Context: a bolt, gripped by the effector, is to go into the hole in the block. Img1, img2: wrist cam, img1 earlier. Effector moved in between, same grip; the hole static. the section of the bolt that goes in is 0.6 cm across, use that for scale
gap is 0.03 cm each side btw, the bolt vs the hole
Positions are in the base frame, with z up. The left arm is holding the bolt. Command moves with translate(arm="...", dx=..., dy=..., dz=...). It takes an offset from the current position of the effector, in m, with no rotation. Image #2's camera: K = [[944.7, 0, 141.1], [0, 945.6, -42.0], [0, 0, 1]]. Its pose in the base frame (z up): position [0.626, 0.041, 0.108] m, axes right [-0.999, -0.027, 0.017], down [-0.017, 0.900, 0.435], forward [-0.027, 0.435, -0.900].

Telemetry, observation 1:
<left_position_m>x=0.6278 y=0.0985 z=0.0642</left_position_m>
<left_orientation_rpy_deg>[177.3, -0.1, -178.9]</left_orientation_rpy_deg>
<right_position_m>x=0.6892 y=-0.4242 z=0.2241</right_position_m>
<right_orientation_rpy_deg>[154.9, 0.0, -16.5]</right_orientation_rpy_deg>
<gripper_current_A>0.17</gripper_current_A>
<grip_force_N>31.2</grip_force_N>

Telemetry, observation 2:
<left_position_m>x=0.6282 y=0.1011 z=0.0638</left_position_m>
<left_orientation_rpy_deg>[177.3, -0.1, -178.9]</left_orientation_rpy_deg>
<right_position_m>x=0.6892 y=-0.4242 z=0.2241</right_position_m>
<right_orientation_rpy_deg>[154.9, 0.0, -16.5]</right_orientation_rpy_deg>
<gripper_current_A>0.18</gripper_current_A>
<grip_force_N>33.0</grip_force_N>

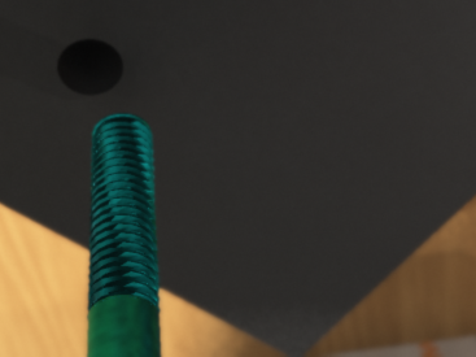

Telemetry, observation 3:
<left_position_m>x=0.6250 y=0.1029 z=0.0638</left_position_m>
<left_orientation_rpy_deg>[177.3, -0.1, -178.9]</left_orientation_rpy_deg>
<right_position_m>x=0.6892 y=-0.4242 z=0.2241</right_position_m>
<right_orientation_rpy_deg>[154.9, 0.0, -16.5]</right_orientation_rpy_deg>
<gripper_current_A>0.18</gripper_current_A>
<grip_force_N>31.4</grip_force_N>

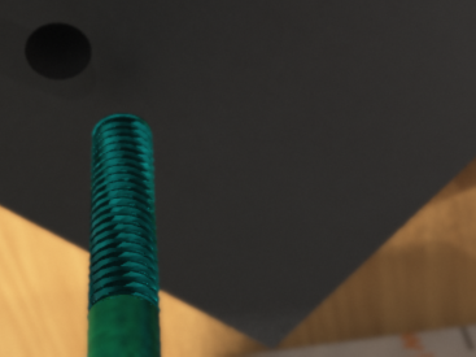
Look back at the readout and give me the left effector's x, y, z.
x=0.6250 y=0.1029 z=0.0638
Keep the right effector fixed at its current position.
translate(arm="right", dx=0.0000, dy=0.0000, dz=0.0000)
